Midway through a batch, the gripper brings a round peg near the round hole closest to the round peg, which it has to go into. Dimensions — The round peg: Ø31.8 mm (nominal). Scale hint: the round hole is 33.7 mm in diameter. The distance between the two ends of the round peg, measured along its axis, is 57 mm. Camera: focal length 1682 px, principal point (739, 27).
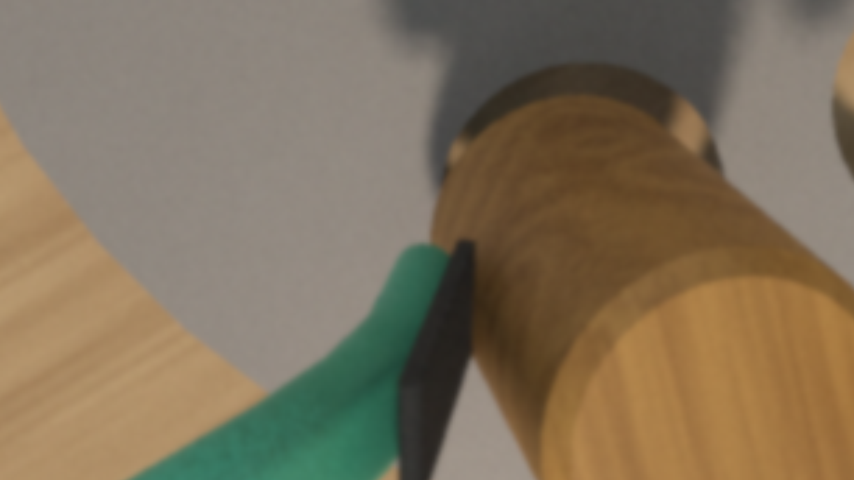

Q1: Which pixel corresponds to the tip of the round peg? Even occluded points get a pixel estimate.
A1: (566, 226)
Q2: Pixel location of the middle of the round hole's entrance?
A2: (585, 201)
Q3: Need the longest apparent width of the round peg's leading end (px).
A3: 246
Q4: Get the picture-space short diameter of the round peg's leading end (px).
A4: 222
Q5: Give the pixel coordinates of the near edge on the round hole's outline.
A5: (564, 63)
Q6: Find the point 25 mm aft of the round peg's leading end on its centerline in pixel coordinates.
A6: (626, 302)
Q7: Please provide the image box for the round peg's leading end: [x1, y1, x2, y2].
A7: [445, 109, 681, 341]
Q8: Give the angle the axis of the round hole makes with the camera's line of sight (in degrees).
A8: 18
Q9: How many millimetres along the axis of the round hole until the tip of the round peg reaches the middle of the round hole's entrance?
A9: 5.9 mm
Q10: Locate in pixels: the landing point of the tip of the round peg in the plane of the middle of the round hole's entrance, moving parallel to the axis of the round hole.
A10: (564, 210)
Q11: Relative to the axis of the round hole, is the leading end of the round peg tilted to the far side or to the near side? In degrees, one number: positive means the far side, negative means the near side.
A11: -2
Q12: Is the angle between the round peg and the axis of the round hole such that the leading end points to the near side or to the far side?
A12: Near side
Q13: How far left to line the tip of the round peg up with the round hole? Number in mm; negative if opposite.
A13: -2.6
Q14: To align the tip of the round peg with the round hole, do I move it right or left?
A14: Right
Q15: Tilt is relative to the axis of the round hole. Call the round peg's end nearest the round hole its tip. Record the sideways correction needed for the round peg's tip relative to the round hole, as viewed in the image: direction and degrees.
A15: Right, 12°
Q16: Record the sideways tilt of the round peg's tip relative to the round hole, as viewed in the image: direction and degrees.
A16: Left, 12°
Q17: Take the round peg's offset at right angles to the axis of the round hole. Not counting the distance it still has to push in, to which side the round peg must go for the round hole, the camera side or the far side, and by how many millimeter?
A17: To the camera side, 0.7 mm.
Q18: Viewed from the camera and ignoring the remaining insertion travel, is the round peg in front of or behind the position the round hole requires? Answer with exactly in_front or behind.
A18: behind
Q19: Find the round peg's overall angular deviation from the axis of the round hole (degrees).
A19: 12
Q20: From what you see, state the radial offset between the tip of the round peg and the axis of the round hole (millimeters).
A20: 2.7
